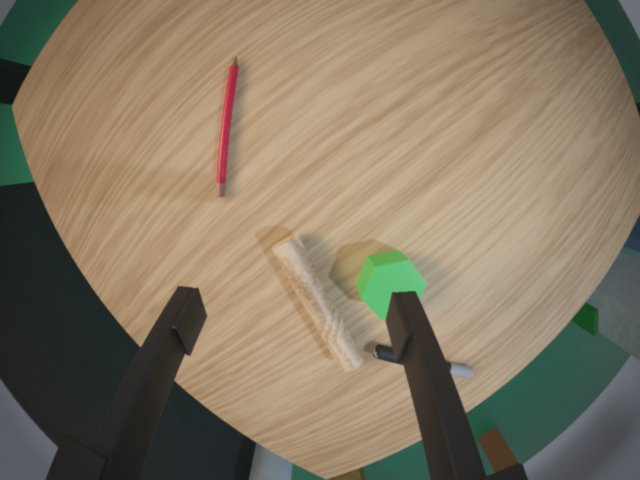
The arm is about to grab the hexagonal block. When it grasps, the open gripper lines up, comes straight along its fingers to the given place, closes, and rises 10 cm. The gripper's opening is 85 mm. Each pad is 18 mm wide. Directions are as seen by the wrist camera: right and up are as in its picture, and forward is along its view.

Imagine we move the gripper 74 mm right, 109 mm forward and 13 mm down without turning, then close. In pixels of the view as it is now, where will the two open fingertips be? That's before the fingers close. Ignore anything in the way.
(343, 289) and (434, 287)

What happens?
It's held firmly, and lifts cleanly.
